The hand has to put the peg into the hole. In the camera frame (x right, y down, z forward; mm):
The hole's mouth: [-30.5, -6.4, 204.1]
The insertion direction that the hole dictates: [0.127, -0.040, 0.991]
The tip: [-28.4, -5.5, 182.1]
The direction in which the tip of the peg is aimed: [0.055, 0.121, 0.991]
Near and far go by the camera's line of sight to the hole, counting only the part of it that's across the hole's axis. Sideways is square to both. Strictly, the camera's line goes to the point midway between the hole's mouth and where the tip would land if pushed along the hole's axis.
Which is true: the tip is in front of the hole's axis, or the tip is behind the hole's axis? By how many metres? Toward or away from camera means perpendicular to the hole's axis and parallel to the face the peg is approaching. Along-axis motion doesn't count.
in front, 0.0049 m

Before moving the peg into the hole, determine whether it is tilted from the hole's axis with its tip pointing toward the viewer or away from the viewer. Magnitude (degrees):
away, 4 deg

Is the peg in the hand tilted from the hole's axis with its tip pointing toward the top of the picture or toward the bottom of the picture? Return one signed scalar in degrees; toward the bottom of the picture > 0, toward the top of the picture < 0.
9
